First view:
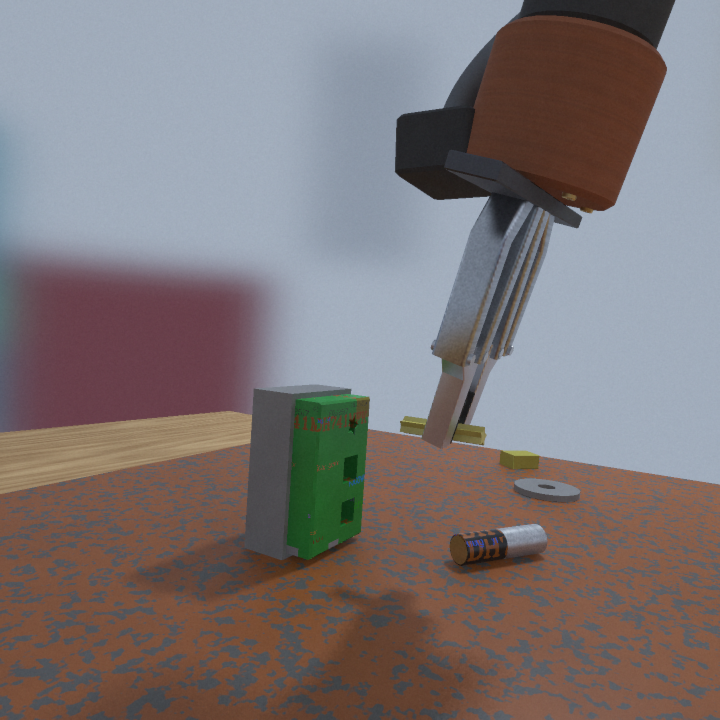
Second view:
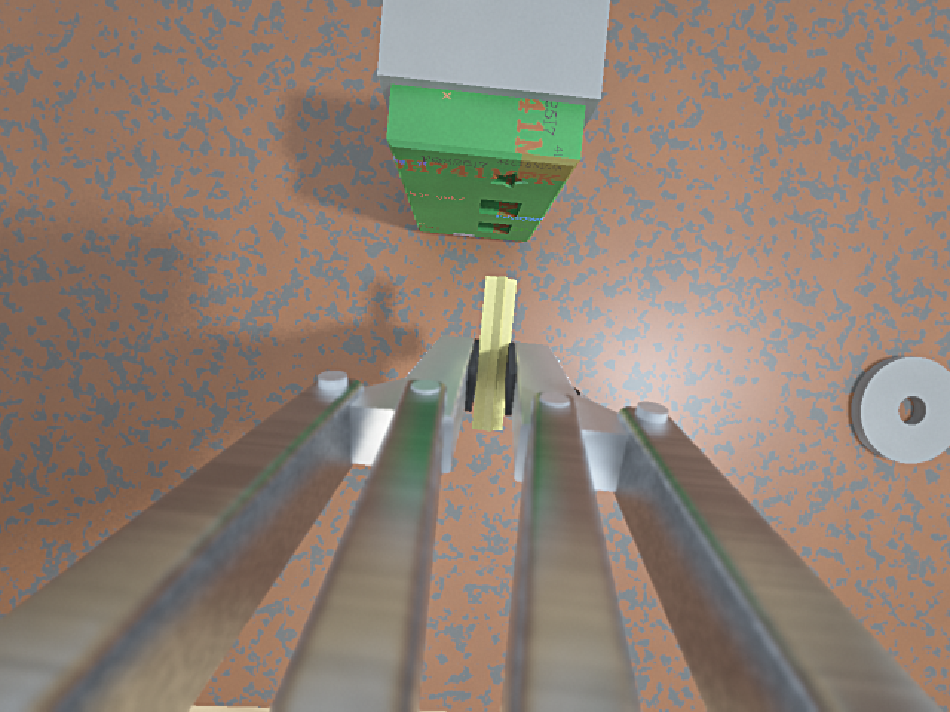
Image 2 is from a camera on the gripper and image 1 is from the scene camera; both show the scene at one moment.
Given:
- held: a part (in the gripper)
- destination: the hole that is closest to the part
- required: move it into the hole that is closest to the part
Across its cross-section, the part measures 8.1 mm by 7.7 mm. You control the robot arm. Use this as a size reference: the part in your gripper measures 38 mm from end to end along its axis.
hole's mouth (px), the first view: [353, 425]
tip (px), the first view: [403, 424]
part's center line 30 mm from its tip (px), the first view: [464, 434]
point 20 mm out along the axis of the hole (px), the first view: [389, 431]
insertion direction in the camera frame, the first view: [-0.86, -0.08, 0.51]
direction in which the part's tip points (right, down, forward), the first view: [-0.85, -0.07, 0.52]
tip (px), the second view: [499, 278]
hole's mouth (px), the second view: [507, 180]
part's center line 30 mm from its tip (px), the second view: [488, 395]
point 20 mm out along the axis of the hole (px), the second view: [500, 256]
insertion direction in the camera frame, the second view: [0.09, -1.00, -0.02]
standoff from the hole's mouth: 26.7 mm
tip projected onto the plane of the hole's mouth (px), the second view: [509, 174]
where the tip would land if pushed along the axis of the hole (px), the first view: [353, 417]
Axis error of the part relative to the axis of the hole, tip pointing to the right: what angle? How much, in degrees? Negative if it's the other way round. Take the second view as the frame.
0
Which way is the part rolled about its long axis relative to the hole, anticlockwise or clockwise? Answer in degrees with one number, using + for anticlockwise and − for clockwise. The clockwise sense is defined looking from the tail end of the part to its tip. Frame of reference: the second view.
+5
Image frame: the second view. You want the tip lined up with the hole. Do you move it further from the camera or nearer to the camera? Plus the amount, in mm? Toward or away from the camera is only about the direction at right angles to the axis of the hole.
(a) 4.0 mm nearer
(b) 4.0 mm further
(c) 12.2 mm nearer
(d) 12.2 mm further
b
